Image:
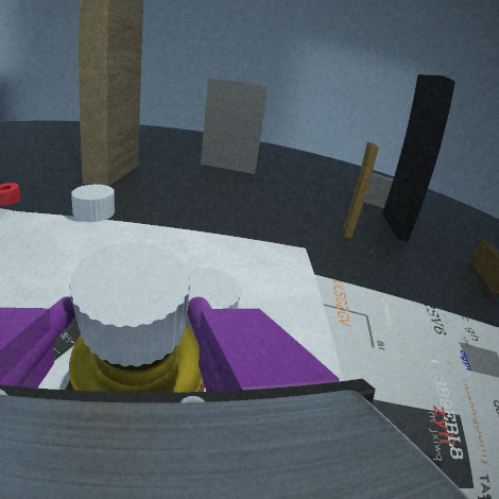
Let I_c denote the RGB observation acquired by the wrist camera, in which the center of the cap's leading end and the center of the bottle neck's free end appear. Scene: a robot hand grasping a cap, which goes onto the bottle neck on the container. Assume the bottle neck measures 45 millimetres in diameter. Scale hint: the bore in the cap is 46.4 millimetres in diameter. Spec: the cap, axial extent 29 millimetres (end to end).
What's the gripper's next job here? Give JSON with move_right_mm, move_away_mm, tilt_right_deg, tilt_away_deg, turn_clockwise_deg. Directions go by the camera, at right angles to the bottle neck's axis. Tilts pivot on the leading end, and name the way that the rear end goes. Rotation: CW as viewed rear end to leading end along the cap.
{"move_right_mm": 0.1, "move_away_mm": 0.0, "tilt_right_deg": 0, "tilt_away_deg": 0, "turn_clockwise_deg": 0}
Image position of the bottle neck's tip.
(133, 334)
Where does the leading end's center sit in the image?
(132, 320)
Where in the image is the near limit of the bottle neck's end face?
(137, 370)
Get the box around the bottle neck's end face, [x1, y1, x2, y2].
[92, 302, 175, 370]
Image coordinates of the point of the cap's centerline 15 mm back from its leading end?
(130, 300)
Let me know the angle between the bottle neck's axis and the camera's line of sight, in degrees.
36
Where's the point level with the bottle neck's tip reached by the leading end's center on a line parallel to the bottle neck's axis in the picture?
(133, 334)
